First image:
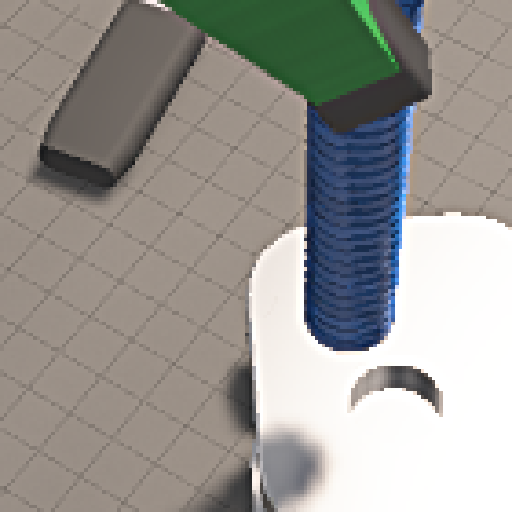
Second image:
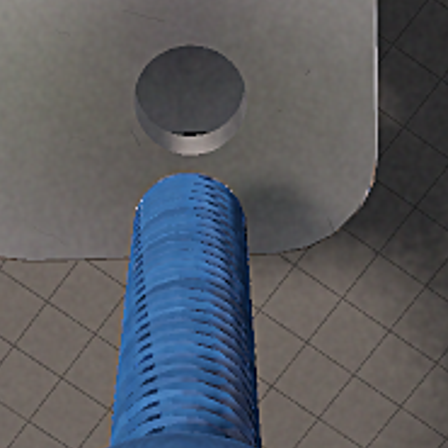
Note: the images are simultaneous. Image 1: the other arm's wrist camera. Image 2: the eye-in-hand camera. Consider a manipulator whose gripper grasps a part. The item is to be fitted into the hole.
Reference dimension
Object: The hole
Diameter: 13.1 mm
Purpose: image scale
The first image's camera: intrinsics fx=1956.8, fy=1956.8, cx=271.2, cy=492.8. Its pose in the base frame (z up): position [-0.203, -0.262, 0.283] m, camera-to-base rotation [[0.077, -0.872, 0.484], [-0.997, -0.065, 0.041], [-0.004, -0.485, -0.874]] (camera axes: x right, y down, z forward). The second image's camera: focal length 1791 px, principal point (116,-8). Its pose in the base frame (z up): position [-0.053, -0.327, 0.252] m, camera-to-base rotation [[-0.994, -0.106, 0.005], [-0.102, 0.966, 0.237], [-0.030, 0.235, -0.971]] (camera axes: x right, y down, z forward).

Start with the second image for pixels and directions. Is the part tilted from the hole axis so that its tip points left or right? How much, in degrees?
Right, 1 degree

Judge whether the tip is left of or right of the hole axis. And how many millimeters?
Left, 0.5 mm

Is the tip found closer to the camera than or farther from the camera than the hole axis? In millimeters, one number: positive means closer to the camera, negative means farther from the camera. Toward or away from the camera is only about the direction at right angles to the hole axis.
-7.1
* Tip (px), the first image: (349,317)
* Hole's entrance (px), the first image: (396,403)
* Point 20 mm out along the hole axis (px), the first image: (404,321)
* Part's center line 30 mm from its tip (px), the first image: (357,166)
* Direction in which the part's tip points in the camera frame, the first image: [0.00, 0.50, 0.87]
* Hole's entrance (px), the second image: (190,100)
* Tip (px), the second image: (189,223)
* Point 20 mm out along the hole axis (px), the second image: (192,157)
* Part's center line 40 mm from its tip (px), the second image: (186,397)
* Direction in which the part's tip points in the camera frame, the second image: [0.05, -0.23, 0.97]
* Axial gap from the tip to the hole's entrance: 20.6 mm
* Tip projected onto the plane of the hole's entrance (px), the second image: (187,159)
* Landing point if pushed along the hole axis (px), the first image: (344,402)
